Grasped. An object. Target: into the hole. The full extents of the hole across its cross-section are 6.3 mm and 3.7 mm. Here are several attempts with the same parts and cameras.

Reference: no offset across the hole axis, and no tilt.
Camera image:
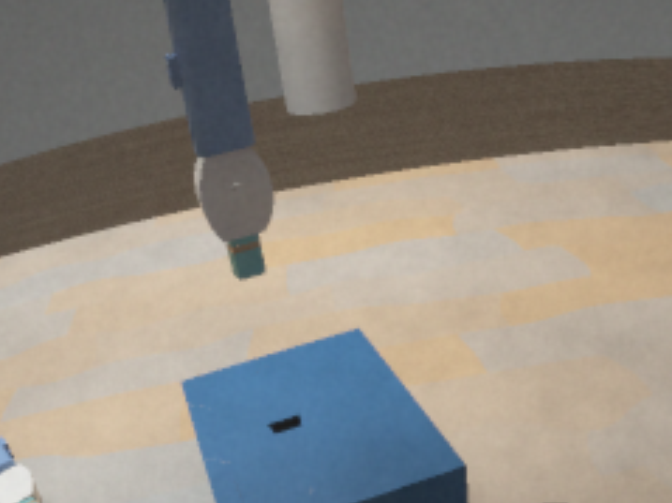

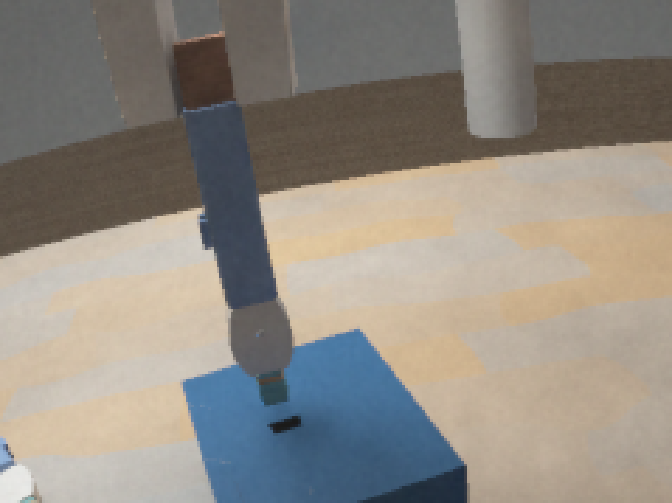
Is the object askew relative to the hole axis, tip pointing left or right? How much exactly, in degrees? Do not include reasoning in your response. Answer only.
0 degrees
